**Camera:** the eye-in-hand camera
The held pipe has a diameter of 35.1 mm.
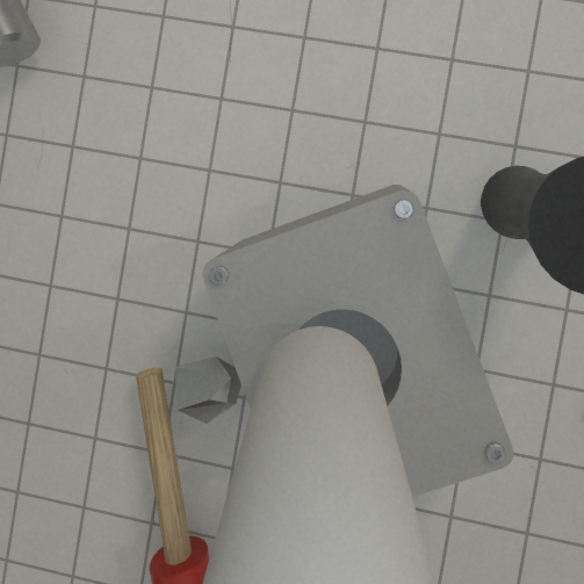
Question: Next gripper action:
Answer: Swing the held pipe's back end 5° left, pivoting on its tip. Shift the held pipe 6.2 mm right and 3.2 mm towards the camera. Then guide it straight in.
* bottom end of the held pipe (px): [319, 386]
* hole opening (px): [343, 367]
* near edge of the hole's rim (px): [352, 310]
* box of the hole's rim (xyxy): [286, 309, 401, 424]
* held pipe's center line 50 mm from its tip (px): [319, 489]
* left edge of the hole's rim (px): [286, 356]
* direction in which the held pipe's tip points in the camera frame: [0.00, 0.00, 1.00]
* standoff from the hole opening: 9.6 mm
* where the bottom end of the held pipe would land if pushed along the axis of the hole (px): [322, 373]
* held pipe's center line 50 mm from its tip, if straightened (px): [298, 490]
